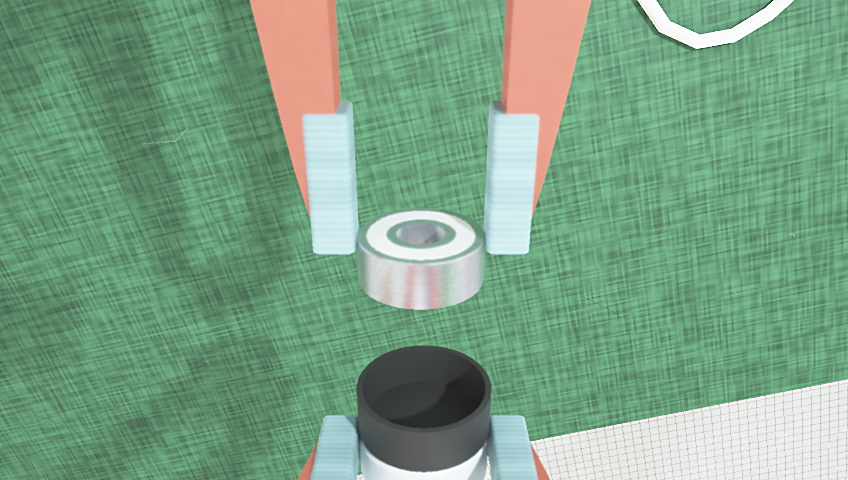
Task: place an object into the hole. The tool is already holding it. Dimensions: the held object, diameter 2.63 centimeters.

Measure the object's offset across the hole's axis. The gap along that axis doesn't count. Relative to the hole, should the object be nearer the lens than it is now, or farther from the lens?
Nearer
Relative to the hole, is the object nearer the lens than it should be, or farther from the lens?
Farther
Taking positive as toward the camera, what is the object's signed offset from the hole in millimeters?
-5 mm
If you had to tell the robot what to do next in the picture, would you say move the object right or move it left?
I'd say move it right.
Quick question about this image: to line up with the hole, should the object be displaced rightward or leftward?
It should be displaced rightward.
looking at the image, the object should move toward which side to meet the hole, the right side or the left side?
the right side
